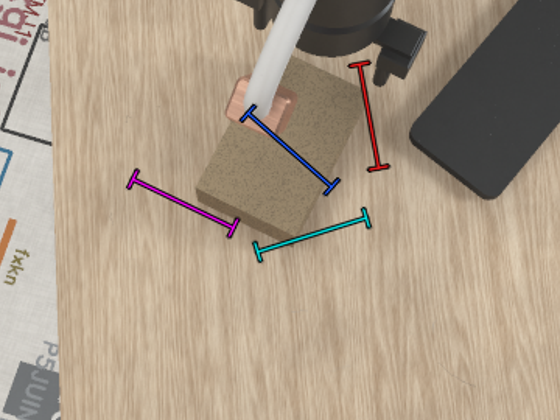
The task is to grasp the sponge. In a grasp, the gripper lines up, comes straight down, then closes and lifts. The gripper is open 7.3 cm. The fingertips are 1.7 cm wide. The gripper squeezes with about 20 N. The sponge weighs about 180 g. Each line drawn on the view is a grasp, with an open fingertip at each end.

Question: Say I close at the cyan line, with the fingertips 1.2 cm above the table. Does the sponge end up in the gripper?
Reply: No.
